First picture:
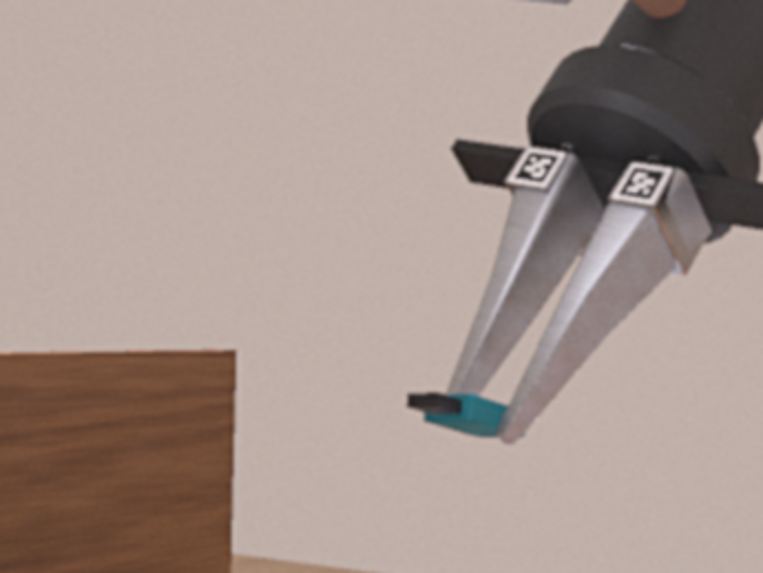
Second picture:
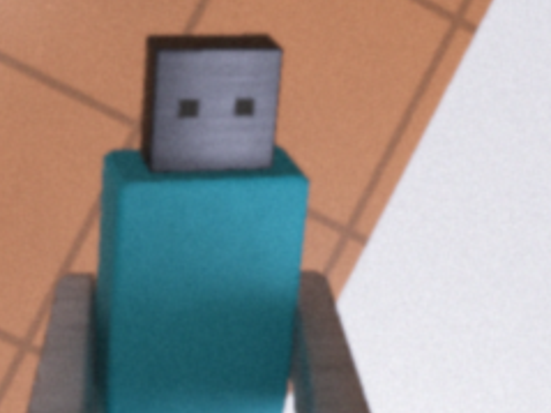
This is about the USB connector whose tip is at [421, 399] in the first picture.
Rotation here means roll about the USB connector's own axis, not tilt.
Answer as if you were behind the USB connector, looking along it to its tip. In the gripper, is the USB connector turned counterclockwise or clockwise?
clockwise
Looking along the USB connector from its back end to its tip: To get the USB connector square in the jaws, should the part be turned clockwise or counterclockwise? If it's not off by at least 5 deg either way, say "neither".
counterclockwise
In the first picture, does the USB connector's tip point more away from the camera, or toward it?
toward
